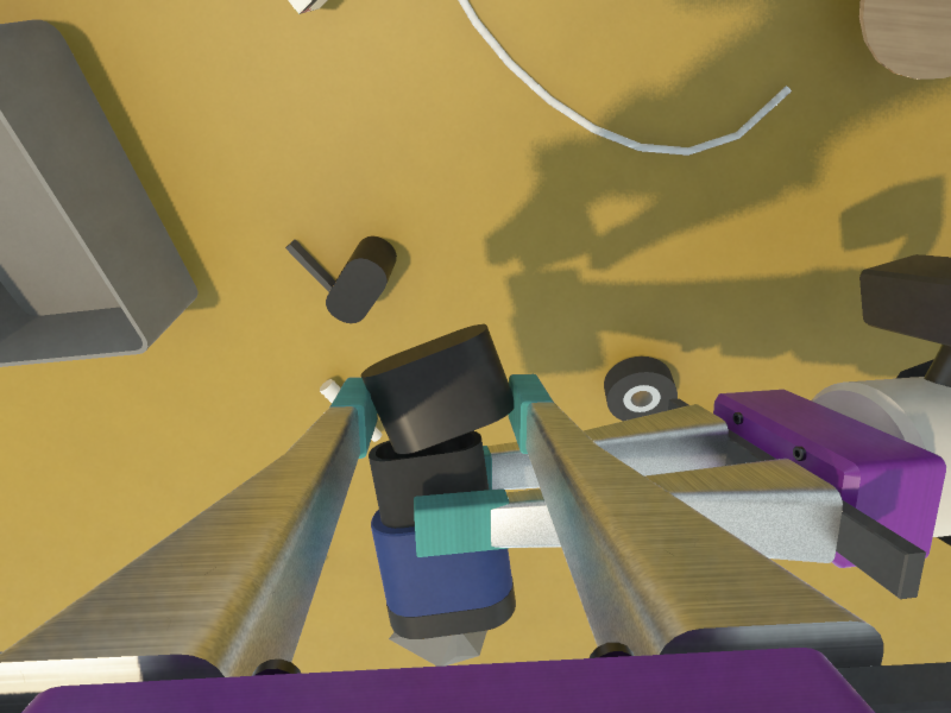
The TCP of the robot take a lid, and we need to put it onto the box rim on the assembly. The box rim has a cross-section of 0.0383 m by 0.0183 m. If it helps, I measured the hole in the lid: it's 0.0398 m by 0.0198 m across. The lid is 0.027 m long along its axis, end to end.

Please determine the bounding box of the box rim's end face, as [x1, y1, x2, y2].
[368, 430, 481, 461]
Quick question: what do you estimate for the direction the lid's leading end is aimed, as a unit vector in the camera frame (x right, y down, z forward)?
[0.35, 0.91, 0.23]
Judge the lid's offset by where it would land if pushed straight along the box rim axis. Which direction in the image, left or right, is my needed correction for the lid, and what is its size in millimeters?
Left, 11 mm
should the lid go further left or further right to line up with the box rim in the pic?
further left
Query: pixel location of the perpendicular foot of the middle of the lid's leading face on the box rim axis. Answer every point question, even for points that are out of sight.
(421, 425)
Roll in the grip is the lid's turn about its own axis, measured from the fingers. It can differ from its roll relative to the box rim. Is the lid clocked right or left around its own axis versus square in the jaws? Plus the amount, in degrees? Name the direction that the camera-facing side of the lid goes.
Left, 0.2°
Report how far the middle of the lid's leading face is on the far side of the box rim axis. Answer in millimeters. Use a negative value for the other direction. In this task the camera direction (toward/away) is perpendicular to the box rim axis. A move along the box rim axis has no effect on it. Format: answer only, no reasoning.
-5
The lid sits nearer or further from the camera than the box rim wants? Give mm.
Nearer, 5 mm.
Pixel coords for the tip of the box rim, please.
(425, 445)
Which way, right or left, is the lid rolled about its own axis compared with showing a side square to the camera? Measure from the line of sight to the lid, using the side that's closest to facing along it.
Left
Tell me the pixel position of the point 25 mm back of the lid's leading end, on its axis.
(426, 355)
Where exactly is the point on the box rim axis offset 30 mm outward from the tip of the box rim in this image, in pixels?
(410, 359)
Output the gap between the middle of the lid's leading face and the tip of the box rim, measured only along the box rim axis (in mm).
7 mm
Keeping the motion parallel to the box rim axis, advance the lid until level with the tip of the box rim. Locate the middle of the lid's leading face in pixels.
(458, 445)
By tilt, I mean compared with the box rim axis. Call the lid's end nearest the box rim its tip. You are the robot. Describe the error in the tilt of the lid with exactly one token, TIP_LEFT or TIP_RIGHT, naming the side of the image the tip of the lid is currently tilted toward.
TIP_RIGHT
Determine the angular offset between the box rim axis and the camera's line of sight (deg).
67.6°
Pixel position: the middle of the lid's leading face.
(455, 425)
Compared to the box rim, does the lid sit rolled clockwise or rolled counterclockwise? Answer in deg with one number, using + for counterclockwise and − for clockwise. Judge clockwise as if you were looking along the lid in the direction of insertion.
2.4
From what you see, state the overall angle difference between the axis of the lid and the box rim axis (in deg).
12.8°
